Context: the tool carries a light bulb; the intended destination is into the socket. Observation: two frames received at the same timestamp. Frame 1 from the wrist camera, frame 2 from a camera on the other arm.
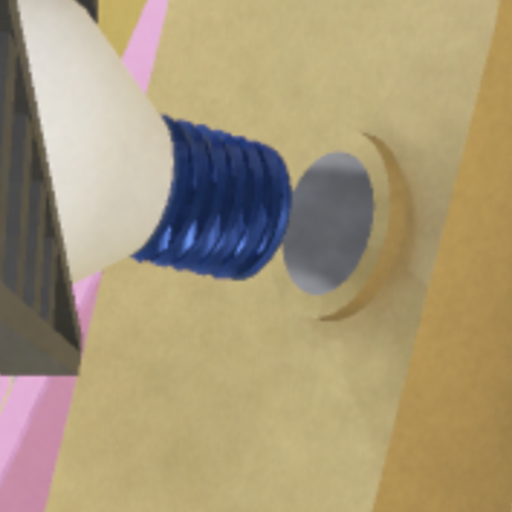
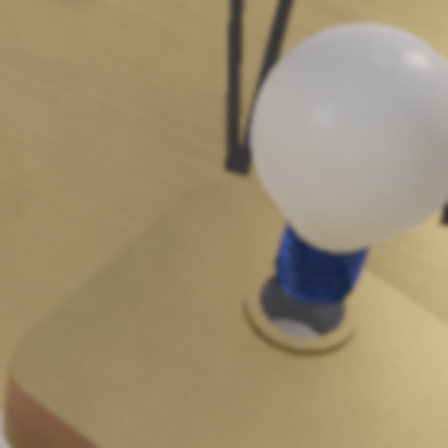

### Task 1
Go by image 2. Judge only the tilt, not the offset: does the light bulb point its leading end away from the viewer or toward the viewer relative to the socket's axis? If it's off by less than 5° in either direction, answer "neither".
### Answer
neither

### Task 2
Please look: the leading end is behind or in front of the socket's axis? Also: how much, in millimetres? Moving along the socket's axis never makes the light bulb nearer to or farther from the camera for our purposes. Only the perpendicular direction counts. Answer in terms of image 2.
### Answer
In front, 0.9 mm

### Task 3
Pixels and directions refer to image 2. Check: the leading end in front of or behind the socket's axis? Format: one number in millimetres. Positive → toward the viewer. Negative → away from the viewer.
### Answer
0.9
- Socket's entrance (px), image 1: [326, 223]
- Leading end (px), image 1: [251, 213]
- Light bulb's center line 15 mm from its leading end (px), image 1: [120, 180]
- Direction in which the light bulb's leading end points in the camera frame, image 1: [0.77, 0.16, 0.62]
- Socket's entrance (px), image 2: [302, 302]
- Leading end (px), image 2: [315, 274]
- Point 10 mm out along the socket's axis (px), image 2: [315, 264]
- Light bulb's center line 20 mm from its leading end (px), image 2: [342, 191]
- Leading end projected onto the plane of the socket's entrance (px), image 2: [304, 307]
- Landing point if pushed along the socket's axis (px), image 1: [320, 230]

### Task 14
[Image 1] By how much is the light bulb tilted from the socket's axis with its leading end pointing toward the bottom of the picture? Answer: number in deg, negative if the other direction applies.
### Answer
-0.1
